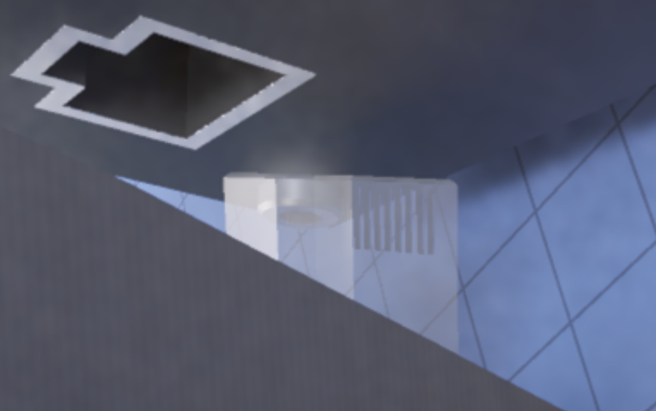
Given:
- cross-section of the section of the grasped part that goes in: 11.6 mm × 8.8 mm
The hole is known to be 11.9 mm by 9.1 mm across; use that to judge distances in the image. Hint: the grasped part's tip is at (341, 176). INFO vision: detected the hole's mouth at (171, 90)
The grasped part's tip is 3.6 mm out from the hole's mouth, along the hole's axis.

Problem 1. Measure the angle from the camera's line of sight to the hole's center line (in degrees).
68°

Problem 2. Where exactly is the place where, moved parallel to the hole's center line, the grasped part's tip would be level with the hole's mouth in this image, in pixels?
(342, 111)

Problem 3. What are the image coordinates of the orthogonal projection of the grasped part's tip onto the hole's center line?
(169, 158)

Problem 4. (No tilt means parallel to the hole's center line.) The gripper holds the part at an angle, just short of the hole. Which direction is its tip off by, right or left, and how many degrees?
Left, 4 degrees

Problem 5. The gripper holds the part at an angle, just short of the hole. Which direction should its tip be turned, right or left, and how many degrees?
Right, 4 degrees

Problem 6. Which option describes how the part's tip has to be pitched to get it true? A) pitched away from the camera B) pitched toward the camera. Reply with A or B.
A

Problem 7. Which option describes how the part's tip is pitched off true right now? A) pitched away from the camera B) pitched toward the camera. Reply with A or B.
B

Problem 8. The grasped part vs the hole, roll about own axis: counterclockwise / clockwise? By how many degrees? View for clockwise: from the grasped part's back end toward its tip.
clockwise, 3°

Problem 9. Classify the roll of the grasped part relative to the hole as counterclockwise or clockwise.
clockwise
